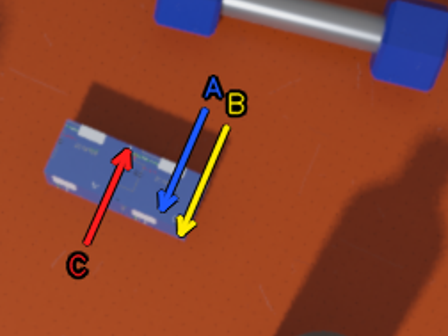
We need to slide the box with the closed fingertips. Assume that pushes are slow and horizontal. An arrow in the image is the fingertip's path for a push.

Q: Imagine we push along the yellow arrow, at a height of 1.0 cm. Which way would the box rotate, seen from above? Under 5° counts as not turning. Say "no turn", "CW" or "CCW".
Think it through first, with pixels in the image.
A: The push goes from (226, 127) to (181, 233).
In the image, it goes mostly down.
The center of mass is at (126, 180).
The push's line passes right of the center of mass.
Pushing down, right of the center of mass, turns it clockwise.
Answer: CW
